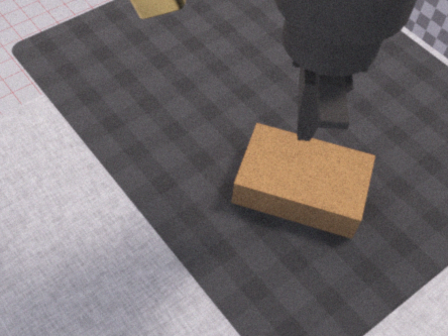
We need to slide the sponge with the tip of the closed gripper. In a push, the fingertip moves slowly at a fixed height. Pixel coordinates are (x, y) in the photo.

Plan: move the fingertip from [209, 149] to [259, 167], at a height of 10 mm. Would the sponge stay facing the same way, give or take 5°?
Yes.
